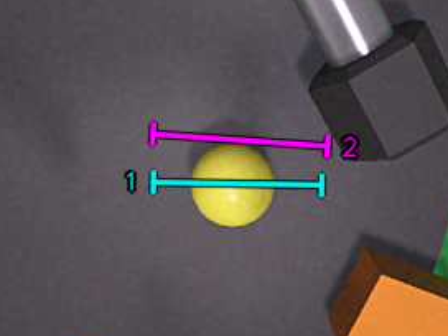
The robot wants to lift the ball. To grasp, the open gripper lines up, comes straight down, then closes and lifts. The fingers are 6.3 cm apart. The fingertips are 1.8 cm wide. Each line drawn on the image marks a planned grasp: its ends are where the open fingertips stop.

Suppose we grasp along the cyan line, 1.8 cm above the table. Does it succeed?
Yes.
